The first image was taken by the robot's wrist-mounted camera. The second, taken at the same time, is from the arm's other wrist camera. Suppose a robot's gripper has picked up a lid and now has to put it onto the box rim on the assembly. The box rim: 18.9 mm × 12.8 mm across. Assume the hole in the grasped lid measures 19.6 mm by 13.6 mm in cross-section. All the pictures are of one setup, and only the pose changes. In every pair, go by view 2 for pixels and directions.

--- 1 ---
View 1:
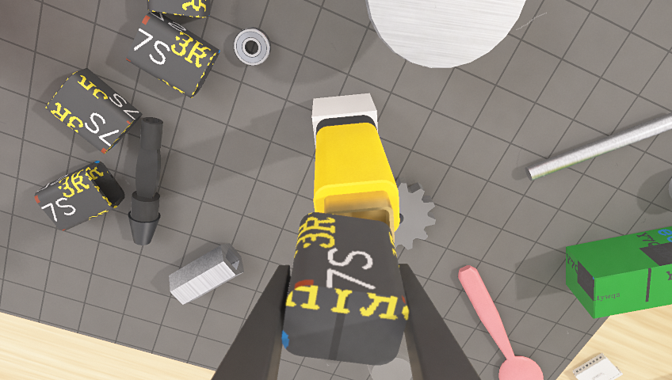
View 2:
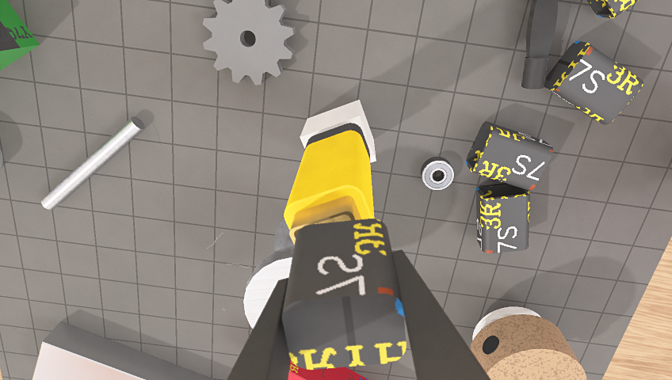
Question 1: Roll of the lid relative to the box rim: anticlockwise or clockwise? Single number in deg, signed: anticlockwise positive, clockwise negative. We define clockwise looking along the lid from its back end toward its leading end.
-14
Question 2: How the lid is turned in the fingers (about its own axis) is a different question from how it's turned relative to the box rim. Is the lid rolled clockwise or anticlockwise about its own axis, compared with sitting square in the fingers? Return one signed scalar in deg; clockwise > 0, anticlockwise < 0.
10
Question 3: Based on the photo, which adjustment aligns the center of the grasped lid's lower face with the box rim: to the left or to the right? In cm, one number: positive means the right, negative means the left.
-0.47
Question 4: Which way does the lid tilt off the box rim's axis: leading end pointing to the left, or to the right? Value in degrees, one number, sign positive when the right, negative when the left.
-2
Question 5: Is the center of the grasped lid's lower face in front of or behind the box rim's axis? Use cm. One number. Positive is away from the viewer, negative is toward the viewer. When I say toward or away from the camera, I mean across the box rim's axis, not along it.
-0.17
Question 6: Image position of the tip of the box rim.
[327, 239]

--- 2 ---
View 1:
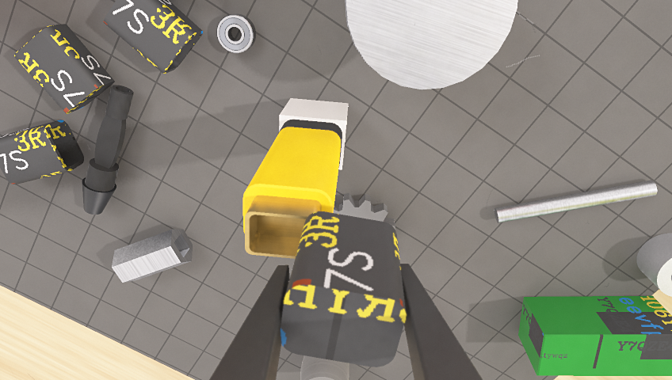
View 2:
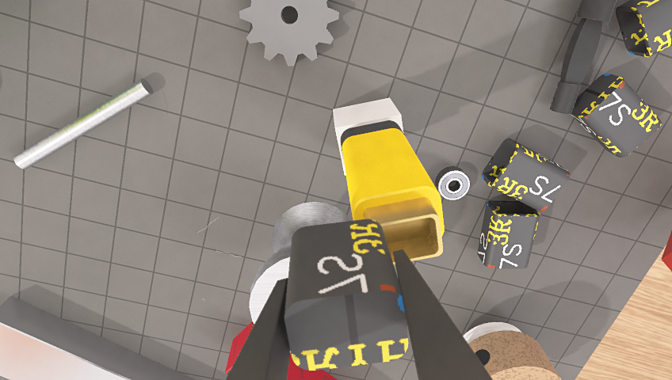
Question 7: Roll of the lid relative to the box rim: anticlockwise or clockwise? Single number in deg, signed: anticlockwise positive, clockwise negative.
-5
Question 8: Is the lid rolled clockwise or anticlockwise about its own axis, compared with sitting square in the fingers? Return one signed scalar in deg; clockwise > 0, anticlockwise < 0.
10
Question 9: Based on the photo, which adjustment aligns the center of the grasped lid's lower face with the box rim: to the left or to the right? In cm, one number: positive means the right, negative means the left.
1.74
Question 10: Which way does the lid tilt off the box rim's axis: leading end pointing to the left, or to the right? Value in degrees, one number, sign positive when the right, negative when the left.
-1
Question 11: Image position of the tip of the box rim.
[405, 241]

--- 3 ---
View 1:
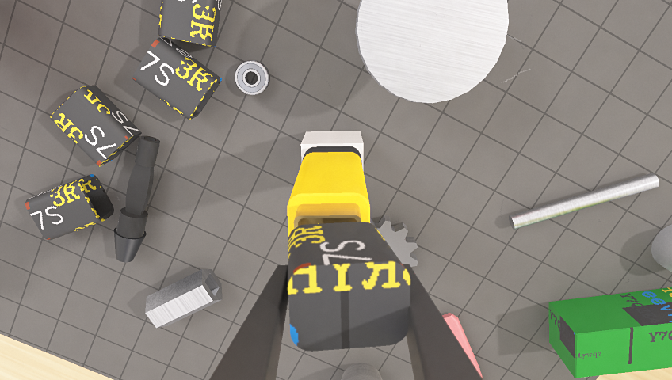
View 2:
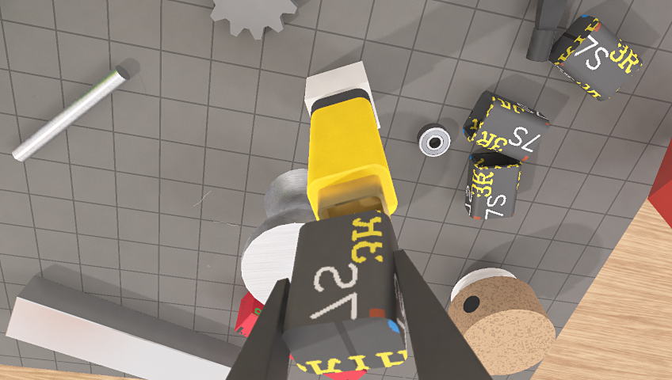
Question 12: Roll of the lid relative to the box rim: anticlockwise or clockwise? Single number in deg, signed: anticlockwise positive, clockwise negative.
0
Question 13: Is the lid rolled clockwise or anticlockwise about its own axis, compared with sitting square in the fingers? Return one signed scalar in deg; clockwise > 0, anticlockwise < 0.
0
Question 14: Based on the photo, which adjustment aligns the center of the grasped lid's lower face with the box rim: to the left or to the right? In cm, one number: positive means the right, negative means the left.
0.21
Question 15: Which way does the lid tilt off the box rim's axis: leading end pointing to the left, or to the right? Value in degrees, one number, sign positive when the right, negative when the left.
5
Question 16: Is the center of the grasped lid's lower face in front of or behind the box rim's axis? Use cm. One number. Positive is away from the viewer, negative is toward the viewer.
-0.06
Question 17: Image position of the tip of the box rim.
[355, 219]
